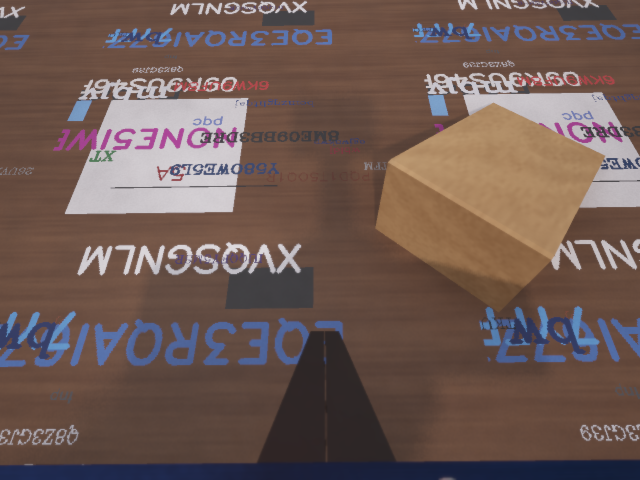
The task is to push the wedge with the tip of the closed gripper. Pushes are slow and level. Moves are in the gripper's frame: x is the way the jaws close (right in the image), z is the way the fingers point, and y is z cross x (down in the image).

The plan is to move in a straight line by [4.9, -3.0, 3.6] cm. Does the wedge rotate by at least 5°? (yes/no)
no
